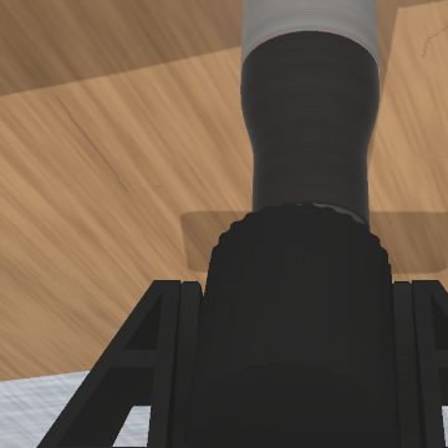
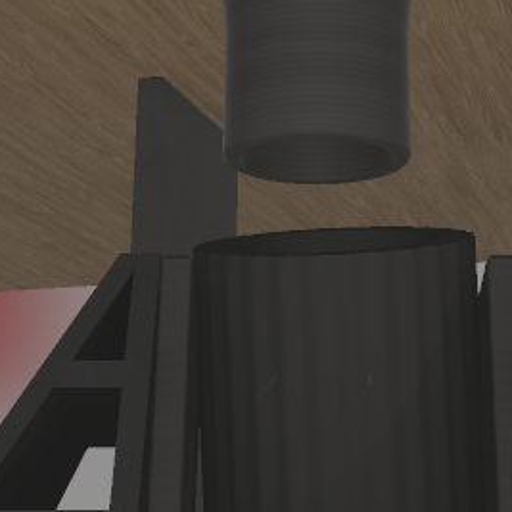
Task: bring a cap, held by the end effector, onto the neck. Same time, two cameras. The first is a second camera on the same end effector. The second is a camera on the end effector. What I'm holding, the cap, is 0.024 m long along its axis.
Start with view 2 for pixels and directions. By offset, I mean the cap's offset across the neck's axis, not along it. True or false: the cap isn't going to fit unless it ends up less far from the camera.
True

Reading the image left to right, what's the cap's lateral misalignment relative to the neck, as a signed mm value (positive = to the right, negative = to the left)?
+1.3 mm

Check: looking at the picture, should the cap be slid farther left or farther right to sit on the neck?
Farther left

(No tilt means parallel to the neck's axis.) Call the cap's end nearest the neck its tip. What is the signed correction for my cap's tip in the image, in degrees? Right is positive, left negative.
3°

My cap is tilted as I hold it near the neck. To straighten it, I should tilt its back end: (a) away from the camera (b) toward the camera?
b
